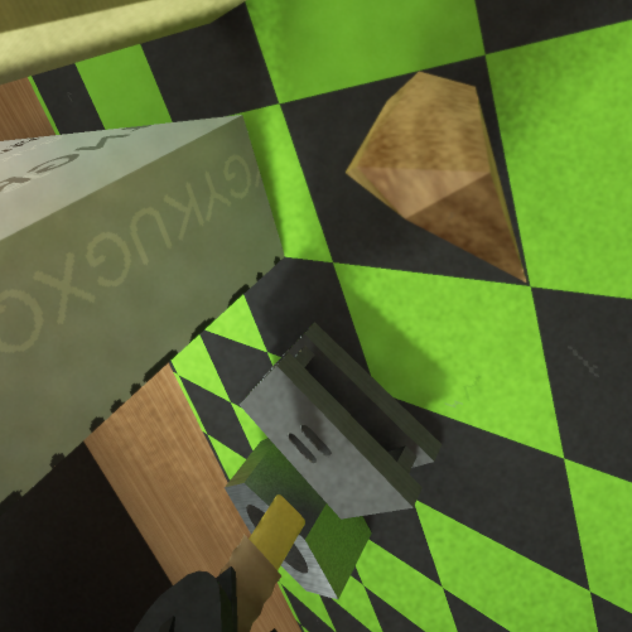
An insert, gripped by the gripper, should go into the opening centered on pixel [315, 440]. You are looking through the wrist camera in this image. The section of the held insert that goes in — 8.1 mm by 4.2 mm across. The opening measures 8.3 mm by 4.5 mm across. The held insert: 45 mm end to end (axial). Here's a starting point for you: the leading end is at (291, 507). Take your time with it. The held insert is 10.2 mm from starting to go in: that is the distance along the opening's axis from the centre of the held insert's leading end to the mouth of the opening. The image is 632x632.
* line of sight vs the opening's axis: 66.5°
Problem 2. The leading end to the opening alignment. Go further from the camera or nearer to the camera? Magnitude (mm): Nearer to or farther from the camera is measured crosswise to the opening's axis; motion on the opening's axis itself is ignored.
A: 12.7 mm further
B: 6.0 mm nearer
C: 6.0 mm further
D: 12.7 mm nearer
D
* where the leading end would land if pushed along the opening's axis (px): (315, 470)
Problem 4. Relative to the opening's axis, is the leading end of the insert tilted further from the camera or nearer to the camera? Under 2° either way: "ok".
nearer
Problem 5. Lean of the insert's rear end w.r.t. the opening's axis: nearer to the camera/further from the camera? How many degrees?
further, 9.3°
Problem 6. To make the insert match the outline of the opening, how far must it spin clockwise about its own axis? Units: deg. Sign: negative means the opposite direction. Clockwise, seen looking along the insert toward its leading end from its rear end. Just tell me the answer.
0.5
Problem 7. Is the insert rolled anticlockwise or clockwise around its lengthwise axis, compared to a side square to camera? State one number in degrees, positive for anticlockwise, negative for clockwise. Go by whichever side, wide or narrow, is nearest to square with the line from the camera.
-12.3
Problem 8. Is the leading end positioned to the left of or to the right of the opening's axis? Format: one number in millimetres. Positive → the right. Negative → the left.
3.5
